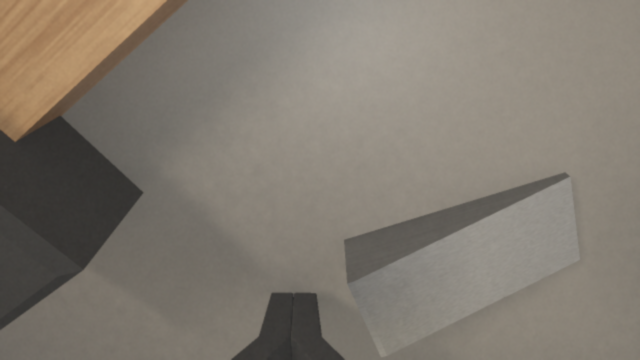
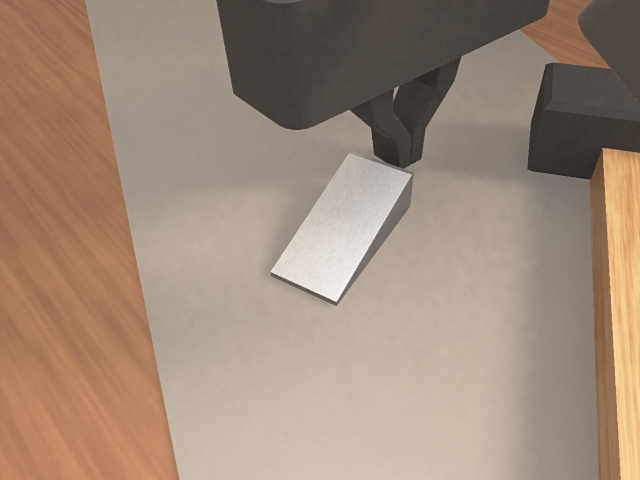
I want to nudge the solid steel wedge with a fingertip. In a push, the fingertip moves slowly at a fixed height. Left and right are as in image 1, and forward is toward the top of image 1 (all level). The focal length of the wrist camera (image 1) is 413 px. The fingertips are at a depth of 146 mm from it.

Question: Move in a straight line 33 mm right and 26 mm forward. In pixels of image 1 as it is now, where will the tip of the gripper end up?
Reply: (392, 253)

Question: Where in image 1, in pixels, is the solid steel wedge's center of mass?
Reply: (439, 268)

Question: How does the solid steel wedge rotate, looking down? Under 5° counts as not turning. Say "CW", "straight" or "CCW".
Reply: CW

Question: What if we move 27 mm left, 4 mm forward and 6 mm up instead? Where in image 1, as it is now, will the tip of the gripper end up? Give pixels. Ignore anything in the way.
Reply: (212, 316)

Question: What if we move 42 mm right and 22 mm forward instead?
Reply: (421, 264)

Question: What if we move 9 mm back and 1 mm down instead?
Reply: (295, 328)

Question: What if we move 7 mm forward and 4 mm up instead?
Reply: (293, 305)

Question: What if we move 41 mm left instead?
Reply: (179, 311)
